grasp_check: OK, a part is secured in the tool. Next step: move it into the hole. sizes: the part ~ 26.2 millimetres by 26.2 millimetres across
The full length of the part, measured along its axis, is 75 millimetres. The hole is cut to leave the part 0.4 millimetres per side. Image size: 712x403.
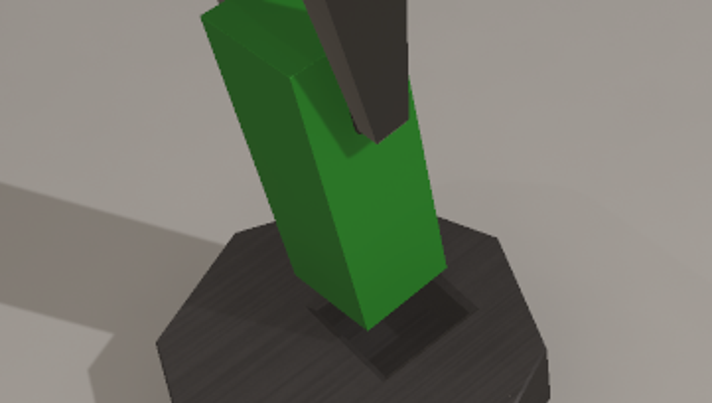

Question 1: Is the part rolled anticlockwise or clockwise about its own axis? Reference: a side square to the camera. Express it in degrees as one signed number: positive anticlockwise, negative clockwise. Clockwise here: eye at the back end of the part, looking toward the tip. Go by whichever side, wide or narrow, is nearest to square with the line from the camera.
30

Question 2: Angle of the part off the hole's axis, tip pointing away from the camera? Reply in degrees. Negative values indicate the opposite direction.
-4

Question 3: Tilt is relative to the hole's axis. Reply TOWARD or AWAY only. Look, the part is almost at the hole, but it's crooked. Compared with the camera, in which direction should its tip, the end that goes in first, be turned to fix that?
AWAY

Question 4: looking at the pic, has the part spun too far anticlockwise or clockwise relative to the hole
anticlockwise

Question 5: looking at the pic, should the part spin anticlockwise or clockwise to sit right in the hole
clockwise

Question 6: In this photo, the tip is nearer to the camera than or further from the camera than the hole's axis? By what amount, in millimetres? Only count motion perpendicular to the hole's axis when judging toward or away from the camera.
Further, 6 mm

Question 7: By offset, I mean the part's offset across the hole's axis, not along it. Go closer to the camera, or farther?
Closer.
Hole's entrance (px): (392, 307)
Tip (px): (371, 271)
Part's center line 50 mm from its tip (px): (326, 113)
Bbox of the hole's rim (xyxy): [315, 246, 468, 373]
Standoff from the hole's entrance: 8 mm
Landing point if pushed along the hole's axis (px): (376, 289)
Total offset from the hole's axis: 7 mm
